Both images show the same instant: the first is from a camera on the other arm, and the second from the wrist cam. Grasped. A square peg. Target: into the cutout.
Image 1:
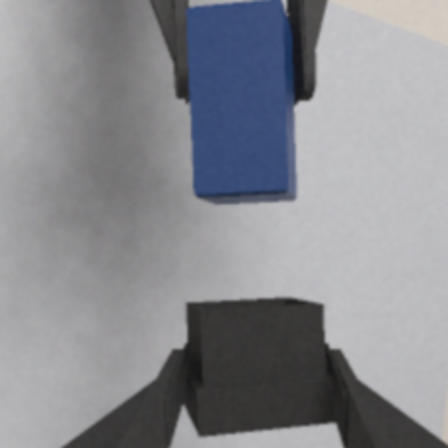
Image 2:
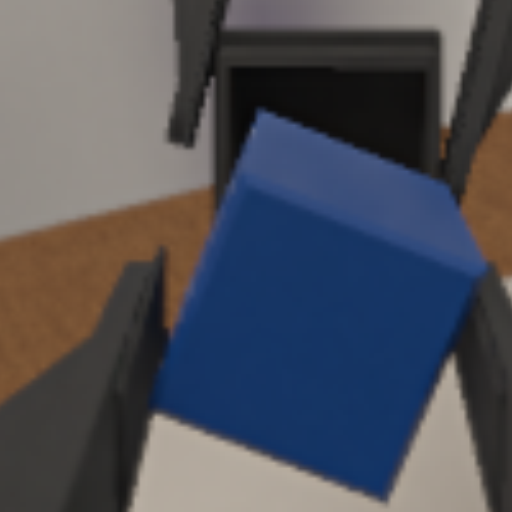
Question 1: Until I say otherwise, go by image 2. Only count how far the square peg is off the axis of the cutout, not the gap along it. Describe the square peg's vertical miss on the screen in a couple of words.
Too far down
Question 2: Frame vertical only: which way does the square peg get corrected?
Toward the top
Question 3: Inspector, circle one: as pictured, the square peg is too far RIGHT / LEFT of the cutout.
Left
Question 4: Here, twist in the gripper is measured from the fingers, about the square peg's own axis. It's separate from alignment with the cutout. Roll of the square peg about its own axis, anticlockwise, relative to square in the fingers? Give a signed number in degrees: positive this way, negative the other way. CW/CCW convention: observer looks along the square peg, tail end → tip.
-22
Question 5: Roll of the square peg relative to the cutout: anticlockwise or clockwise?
Clockwise
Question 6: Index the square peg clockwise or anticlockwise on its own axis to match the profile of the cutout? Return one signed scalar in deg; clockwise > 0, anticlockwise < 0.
-22
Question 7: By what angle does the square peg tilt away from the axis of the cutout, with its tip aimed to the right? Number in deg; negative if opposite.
0
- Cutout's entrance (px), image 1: (249, 303)
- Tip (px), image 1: (248, 199)
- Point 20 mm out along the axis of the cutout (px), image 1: (246, 210)
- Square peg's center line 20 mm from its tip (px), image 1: (245, 108)
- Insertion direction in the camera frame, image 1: [0.04, 1.00, 0.04]
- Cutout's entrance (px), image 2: (328, 166)
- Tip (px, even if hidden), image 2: (315, 238)
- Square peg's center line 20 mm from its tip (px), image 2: (315, 283)
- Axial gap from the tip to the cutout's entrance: 22.5 mm
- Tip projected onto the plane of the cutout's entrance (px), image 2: (315, 198)
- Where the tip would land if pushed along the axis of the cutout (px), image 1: (252, 301)
